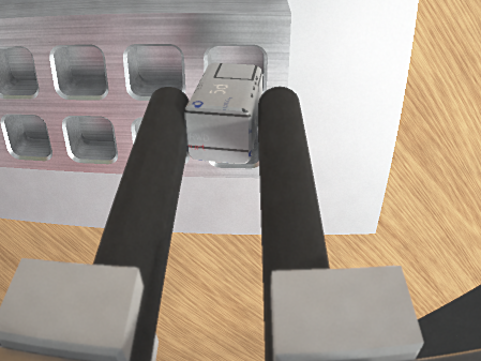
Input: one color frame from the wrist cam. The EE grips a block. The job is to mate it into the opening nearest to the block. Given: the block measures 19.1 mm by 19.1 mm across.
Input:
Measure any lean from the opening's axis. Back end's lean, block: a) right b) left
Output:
b
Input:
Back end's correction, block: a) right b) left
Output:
a
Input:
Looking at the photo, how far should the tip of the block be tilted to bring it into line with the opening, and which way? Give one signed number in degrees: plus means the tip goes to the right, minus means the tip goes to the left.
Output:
-7°
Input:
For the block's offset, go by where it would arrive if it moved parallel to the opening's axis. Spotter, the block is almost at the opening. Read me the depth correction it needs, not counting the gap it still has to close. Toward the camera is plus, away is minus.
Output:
-4 mm
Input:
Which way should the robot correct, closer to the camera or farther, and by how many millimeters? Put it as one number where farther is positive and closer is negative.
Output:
+4 mm
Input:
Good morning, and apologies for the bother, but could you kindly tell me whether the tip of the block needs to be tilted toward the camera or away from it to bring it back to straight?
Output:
Away
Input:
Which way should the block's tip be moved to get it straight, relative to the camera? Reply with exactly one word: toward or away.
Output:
away
